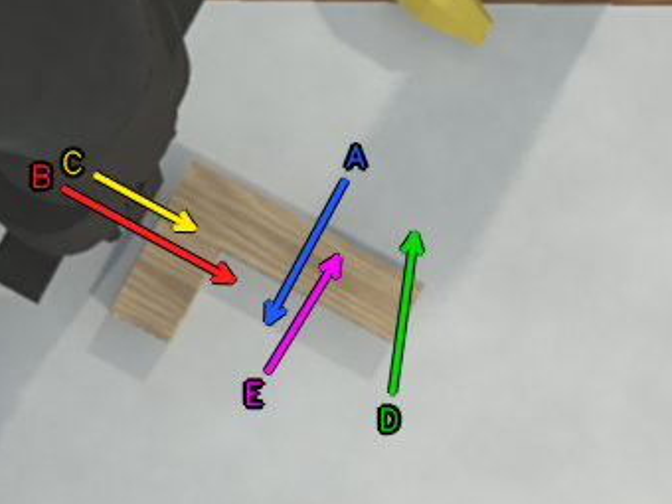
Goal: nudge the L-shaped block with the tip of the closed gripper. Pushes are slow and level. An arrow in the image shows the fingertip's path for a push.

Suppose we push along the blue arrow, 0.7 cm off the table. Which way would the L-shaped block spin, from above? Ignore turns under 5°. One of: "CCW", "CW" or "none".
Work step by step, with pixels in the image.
The push goes from (344, 181) to (268, 320).
In the image, it goes mostly down.
The center of mass is at (256, 260).
The push's line passes right of the center of mass.
Pushing down, right of the center of mass, turns it clockwise.
Answer: CW
